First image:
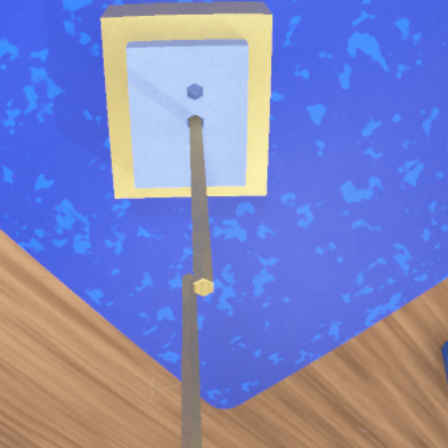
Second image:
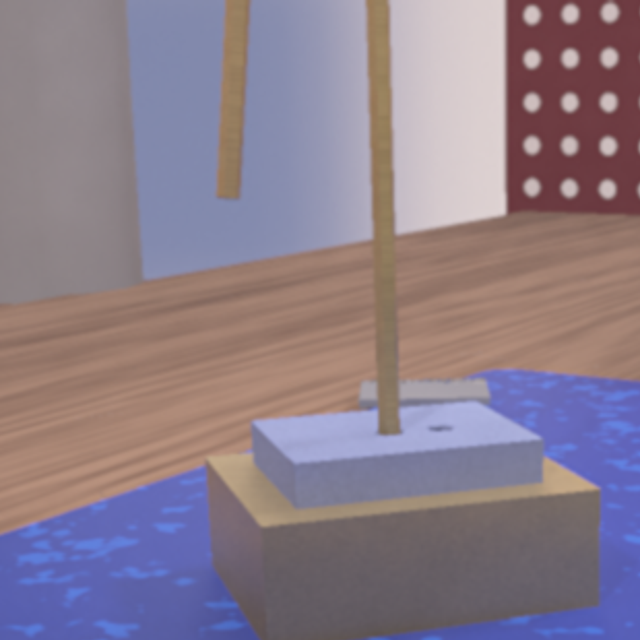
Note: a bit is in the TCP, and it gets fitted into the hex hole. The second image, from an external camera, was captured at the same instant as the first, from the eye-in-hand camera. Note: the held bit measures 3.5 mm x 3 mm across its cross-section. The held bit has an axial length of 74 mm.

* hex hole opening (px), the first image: [194, 92]
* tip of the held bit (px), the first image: [189, 279]
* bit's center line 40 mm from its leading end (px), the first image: [191, 399]
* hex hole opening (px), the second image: [440, 427]
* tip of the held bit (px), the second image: [228, 198]
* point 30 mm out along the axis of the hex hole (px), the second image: [436, 230]
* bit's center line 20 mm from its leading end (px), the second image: [235, 52]
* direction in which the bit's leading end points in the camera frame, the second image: [-0.09, 0.97, 0.23]
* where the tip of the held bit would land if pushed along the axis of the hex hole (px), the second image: [241, 442]
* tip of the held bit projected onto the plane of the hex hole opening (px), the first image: [187, 201]
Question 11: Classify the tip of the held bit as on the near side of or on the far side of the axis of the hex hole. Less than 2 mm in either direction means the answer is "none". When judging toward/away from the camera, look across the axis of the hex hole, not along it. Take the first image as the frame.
far side
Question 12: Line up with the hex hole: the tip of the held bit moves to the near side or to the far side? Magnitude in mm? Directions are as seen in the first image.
near side, 30.4 mm
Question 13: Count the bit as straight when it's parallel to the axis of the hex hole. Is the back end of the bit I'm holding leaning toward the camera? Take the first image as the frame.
Yes.
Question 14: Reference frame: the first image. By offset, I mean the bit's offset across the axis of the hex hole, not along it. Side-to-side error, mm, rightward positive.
-2.6 mm
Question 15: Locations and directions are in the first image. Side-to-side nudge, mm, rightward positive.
2.6 mm
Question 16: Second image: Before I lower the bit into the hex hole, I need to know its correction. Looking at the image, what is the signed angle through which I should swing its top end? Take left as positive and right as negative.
6°
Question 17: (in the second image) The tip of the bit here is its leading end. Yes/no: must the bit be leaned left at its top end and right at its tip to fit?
yes
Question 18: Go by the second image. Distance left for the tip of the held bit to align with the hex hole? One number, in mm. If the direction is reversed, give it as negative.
-30.0
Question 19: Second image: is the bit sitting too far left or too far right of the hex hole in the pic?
too far left
